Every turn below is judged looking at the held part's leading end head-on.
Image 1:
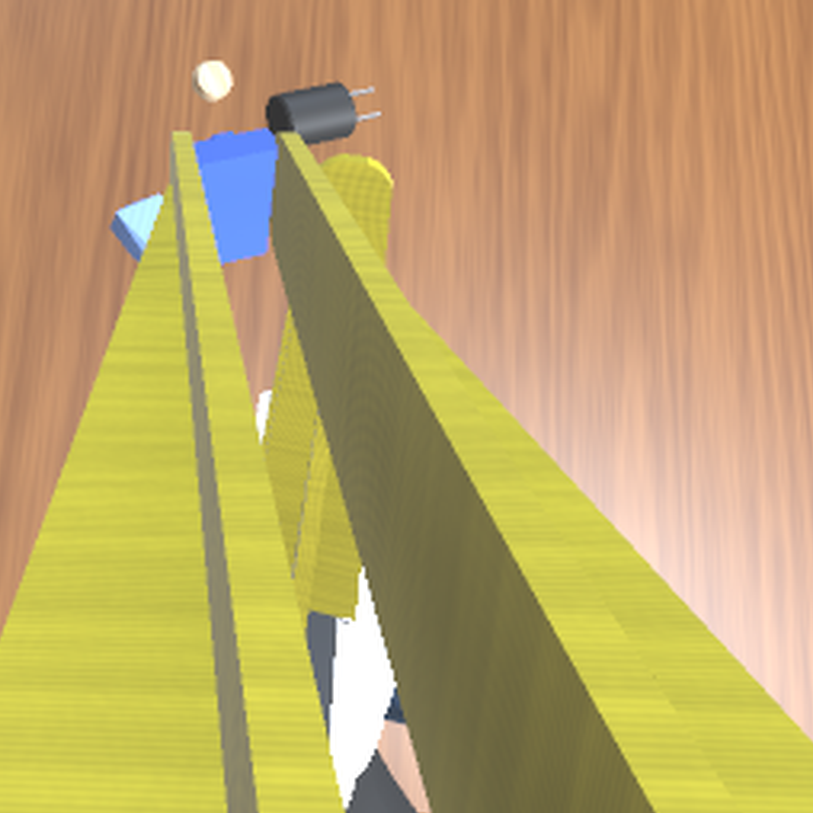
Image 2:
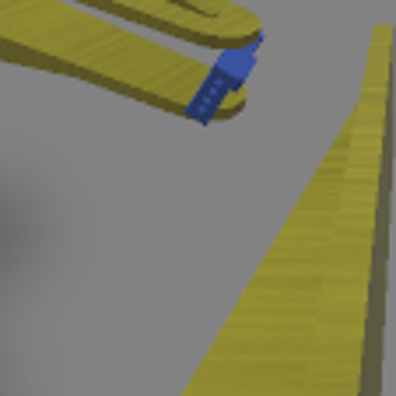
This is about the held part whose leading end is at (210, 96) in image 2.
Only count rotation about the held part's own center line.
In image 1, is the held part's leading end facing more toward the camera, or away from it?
Away
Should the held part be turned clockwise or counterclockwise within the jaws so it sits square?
Counterclockwise
